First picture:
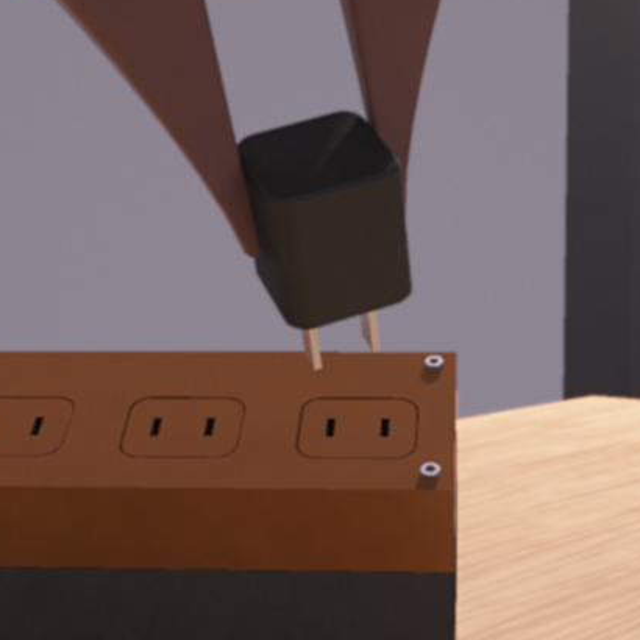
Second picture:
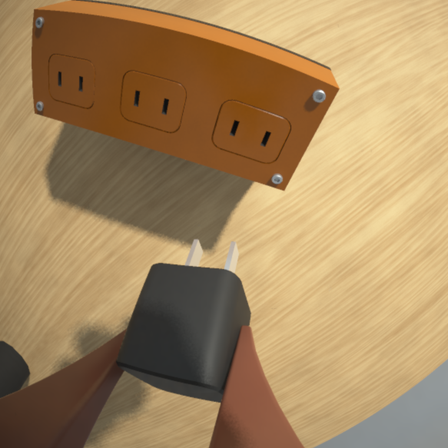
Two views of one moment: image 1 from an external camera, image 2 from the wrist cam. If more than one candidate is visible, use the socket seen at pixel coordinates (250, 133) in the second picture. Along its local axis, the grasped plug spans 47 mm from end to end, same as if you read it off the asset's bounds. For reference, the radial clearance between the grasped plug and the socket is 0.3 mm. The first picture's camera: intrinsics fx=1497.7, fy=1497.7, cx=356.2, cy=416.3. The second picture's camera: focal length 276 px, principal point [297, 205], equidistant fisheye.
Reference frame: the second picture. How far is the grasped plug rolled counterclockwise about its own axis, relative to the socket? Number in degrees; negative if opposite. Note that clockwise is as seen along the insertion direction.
23.8

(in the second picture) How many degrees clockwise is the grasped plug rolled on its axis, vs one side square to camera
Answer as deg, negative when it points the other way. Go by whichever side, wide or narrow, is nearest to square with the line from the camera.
-22.8

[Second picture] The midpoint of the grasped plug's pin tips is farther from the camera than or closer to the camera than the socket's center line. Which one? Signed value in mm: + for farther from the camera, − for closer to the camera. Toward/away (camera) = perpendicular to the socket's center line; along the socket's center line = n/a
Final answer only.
21.8

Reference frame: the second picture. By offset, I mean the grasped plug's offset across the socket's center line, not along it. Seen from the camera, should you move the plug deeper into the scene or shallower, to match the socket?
Shallower

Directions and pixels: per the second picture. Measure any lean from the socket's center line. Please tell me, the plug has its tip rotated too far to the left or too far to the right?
Too far to the right.

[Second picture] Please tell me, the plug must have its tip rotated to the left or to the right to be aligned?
To the left.
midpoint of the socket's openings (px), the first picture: [357, 427]
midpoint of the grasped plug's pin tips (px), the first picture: [342, 353]
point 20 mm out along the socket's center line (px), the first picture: [353, 359]
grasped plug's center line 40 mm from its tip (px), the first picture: [319, 184]
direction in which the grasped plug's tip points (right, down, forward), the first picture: [0.10, 0.77, 0.63]
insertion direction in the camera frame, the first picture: [0.04, 0.77, 0.63]
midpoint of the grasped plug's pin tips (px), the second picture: [216, 246]
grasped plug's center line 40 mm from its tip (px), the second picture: [185, 364]
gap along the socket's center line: 38.0 mm
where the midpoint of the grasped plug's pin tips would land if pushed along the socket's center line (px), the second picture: [234, 175]
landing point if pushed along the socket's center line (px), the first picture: [351, 490]
